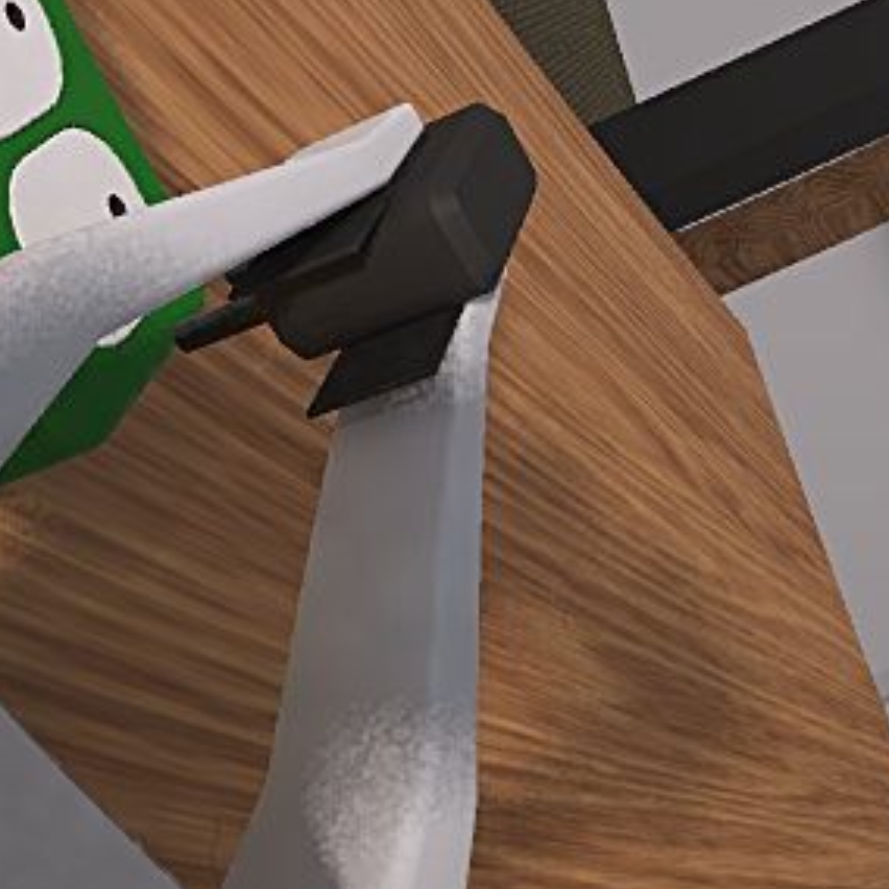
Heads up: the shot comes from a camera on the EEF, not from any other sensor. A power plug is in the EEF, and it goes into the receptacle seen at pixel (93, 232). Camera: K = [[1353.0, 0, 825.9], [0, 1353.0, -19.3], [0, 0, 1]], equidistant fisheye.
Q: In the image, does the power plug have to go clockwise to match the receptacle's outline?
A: Yes.
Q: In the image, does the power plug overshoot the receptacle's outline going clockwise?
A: No.
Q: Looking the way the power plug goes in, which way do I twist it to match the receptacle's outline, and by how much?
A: Clockwise, 3°
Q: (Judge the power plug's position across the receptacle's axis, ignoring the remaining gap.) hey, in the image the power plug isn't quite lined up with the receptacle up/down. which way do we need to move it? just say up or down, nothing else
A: up
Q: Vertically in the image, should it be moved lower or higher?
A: Higher
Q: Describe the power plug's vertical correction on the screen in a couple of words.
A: Move it up
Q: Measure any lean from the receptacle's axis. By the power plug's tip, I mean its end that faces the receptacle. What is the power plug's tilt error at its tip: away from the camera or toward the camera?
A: The tip is off by 7° away from the camera.
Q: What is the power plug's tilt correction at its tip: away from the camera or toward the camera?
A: The tip needs 7° toward the camera.
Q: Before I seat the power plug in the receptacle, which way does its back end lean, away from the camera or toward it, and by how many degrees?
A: Toward the camera, by 7 degrees.
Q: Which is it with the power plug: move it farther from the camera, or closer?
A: Move it closer to the camera, 6.2 mm.
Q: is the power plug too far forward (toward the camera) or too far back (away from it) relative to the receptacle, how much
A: too far back, 6.2 mm
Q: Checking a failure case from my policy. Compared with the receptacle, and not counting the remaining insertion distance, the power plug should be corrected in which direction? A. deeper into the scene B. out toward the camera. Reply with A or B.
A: B
